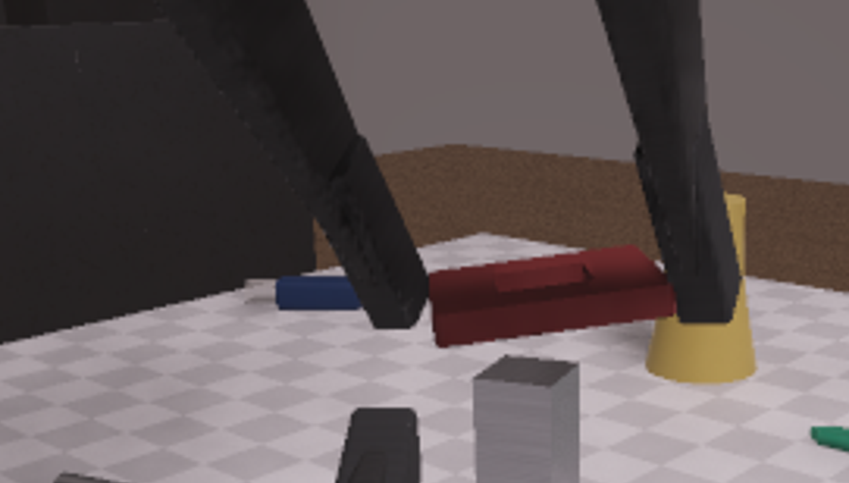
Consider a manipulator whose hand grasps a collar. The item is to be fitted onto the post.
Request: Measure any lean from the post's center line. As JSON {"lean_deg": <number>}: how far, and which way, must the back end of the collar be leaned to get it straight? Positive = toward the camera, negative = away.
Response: {"lean_deg": 2}

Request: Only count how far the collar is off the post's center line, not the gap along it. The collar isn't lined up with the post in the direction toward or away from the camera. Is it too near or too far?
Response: Too near

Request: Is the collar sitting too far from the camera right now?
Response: No

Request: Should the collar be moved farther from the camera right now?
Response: Yes

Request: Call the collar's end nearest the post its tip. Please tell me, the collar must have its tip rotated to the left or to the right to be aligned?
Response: To the left.

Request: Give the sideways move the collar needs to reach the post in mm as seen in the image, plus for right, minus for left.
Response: -4 mm

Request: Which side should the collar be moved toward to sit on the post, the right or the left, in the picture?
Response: left

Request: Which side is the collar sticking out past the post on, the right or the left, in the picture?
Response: right
